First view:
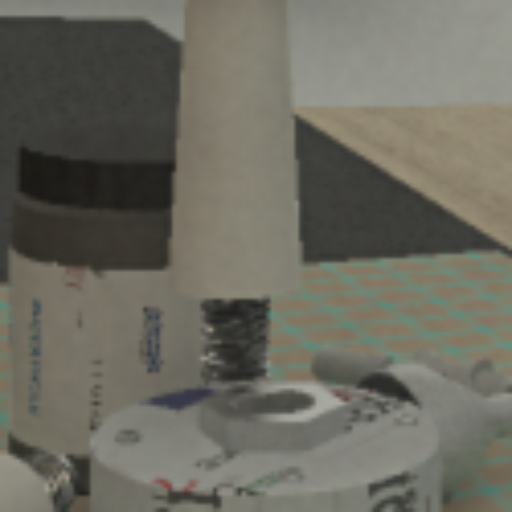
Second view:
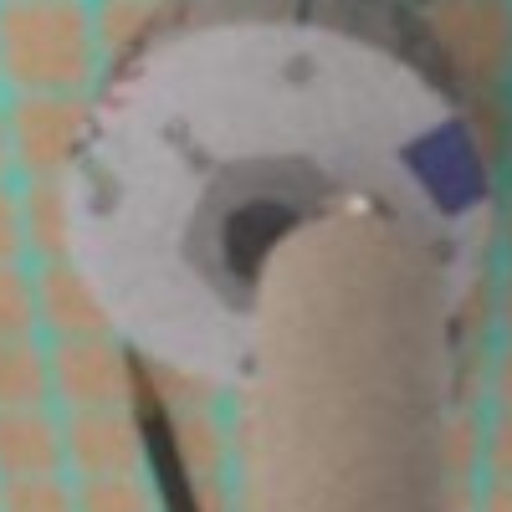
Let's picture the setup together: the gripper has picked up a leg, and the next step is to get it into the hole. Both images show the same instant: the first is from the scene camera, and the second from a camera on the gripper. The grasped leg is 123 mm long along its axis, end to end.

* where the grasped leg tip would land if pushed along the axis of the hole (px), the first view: (235, 384)
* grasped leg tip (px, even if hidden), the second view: (354, 228)
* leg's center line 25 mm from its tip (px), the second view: (353, 304)
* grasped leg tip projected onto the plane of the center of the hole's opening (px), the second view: (354, 224)
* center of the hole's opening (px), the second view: (268, 245)
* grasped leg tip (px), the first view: (235, 378)
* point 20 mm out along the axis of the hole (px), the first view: (276, 315)
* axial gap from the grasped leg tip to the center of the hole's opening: 0.001 m
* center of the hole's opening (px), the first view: (273, 401)

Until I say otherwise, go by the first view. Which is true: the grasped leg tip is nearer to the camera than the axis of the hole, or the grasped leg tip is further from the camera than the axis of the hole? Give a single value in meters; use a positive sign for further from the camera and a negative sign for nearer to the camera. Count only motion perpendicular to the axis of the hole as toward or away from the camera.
0.013

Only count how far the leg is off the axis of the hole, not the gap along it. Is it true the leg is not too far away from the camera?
No
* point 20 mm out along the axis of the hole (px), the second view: (258, 307)
